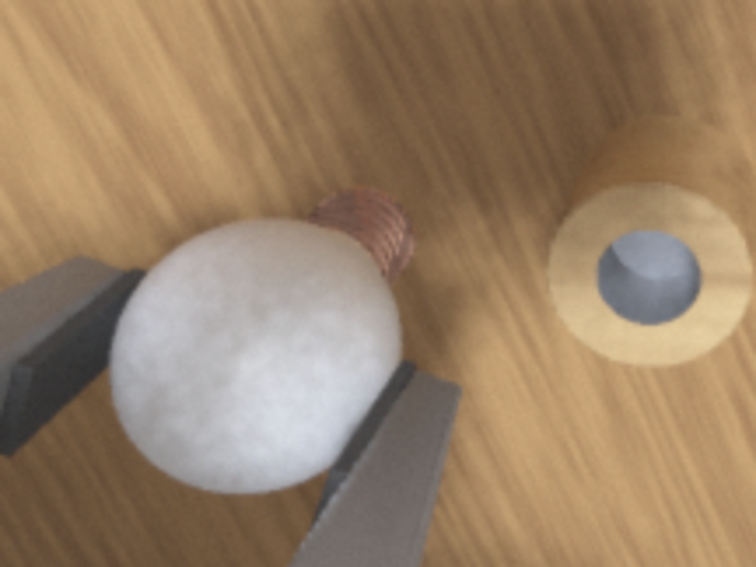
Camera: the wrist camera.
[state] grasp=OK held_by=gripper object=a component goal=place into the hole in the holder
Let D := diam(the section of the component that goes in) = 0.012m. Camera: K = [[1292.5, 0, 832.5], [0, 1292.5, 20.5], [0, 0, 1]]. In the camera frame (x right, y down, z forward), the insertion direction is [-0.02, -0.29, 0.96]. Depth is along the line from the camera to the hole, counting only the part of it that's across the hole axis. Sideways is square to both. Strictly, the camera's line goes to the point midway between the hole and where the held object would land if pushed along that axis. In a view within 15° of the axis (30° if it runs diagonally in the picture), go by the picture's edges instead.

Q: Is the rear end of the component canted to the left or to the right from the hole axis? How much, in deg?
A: 2° left

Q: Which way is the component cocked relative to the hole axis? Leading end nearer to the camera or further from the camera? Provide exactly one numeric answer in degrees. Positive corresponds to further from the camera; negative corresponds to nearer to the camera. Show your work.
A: If it were straight, the component would be seen about 31° from end-on
It's seen about 31° from end-on
Its rear end leans 31 - 31 = 0°
Final answer: 0

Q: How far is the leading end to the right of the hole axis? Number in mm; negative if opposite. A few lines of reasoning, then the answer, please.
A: Leading end at [365, 233], hole at [649, 278]
Gap along the axis ≈ 7.7 mm
Pushed straight in, it lands at [386, 205]
Its miss has a component of 268.7 px to the left
Scale that way ≈ 8.48 px/mm
Offset = 268.7 / 8.48 = 31.7 mm
Final answer: -31.7
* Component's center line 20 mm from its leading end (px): [291, 318]
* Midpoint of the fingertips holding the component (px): [266, 352]
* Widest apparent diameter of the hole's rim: 106 px
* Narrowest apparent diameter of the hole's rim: 94 px
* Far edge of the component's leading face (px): [346, 275]
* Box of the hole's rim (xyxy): [596, 230, 701, 325]
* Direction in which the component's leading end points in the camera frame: [0.01, -0.25, 0.97]
